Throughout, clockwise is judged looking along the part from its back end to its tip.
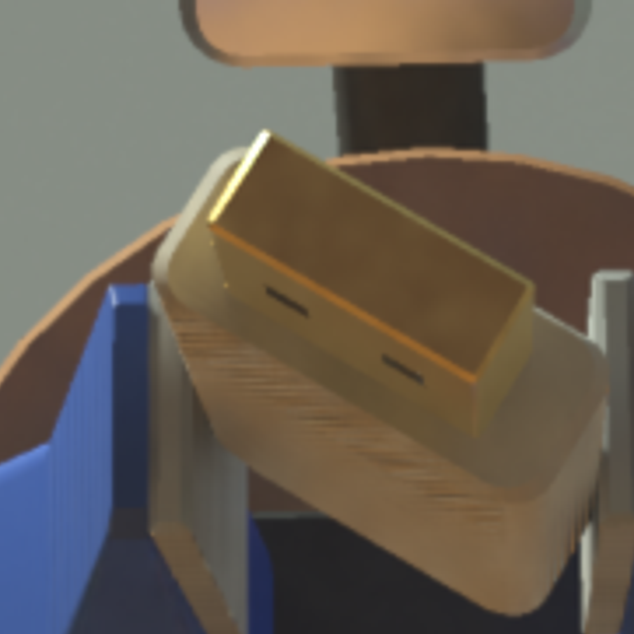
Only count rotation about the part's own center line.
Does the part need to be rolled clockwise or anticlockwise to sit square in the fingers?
Clockwise
